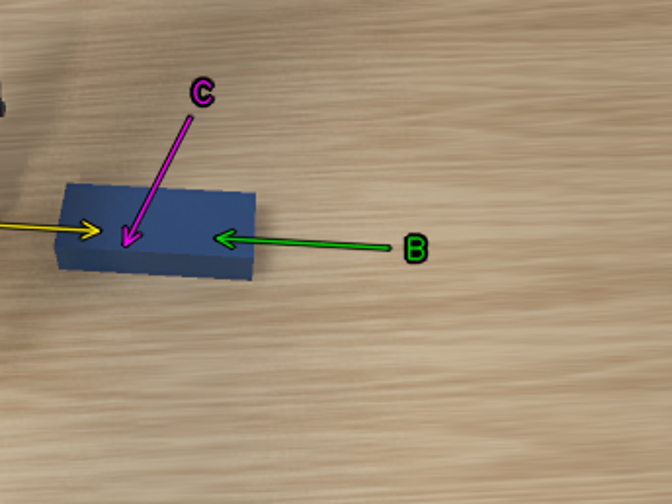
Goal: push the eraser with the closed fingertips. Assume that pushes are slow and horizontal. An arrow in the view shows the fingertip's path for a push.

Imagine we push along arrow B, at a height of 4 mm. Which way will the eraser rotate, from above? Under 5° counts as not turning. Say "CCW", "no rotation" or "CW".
no rotation
